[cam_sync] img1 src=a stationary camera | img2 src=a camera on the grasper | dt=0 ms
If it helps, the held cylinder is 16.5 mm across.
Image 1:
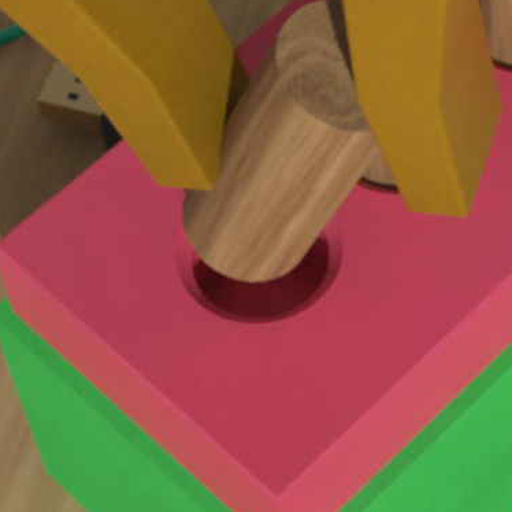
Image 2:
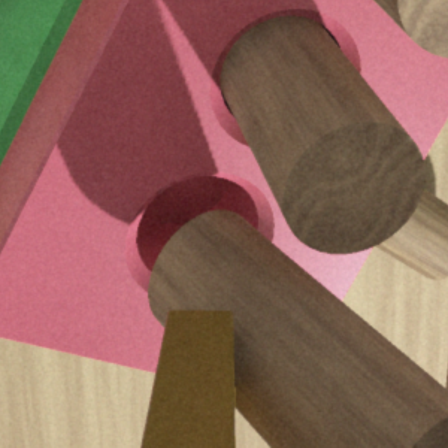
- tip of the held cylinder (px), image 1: (246, 220)
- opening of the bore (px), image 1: (259, 249)
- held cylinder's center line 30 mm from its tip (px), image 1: (322, 104)
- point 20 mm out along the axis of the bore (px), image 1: (246, 161)
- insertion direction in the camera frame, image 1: [0.01, 0.59, 0.81]
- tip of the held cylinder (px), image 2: (202, 269)
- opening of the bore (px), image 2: (201, 239)
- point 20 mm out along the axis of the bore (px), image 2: (239, 351)
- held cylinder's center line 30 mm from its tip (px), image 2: (366, 428)
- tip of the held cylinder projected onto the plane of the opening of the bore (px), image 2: (192, 239)
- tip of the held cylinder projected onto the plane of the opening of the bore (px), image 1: (250, 245)
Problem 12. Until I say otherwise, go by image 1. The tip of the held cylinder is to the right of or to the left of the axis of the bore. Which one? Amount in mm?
left, 1.0 mm
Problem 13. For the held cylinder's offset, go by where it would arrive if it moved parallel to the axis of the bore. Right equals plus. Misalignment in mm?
-1.0 mm
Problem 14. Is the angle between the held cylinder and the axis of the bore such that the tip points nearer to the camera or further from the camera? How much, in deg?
further, 8.2 degrees
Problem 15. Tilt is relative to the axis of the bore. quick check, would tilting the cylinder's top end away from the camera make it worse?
no
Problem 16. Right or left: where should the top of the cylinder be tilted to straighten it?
left
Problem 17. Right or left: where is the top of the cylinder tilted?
right
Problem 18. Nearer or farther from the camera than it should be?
farther
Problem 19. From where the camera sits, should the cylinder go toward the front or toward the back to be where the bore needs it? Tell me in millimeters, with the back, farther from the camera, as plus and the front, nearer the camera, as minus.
-0.8 mm
